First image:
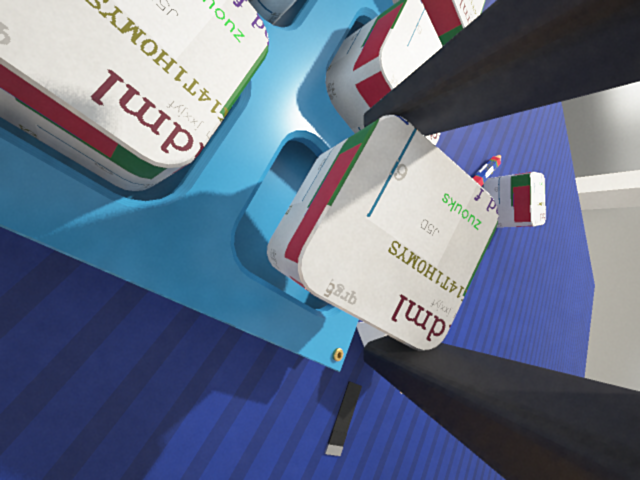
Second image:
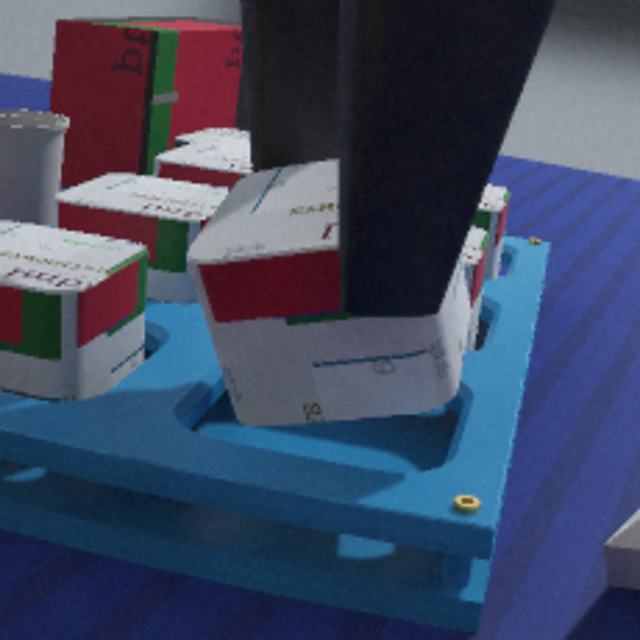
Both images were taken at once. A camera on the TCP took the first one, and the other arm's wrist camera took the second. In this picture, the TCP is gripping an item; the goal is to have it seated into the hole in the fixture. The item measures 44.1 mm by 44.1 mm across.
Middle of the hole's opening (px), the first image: (319, 227)
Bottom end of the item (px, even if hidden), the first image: (346, 233)
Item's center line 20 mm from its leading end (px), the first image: (377, 236)
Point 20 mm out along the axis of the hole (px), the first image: (361, 224)
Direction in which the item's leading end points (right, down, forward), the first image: [-0.35, -0.05, 0.94]
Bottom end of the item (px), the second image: (358, 360)
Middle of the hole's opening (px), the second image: (331, 401)
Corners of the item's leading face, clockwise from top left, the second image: (282, 319), (471, 298), (452, 410), (231, 429)
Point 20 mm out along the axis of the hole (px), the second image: (340, 308)
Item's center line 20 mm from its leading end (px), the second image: (336, 272)
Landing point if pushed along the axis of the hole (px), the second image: (353, 405)
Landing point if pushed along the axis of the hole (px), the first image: (327, 234)
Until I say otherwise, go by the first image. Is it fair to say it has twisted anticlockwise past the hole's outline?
Yes
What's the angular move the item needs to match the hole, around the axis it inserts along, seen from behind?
2 degrees clockwise
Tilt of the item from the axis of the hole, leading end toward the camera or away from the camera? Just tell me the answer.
Away
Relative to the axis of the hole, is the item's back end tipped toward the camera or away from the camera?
Toward
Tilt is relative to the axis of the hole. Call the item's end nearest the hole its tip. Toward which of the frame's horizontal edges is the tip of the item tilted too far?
Toward the top edge
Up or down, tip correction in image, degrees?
Down 2°
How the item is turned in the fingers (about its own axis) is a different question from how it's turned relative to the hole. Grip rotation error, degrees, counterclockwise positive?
-30°
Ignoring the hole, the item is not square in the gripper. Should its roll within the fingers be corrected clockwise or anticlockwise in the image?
Anticlockwise
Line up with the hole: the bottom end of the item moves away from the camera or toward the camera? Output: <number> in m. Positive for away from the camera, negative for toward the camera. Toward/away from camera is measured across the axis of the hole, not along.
-0.0038
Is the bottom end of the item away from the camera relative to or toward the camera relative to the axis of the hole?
Away
